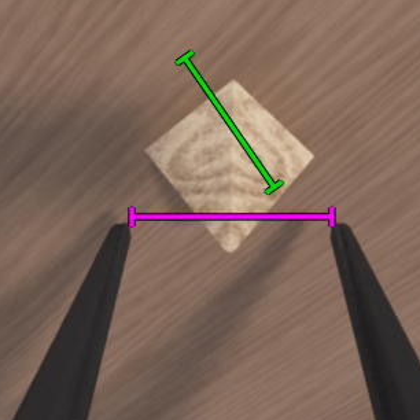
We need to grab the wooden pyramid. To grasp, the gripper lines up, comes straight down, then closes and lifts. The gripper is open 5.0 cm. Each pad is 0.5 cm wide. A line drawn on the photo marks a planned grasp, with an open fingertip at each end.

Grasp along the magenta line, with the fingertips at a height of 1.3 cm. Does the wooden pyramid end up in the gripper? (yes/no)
no
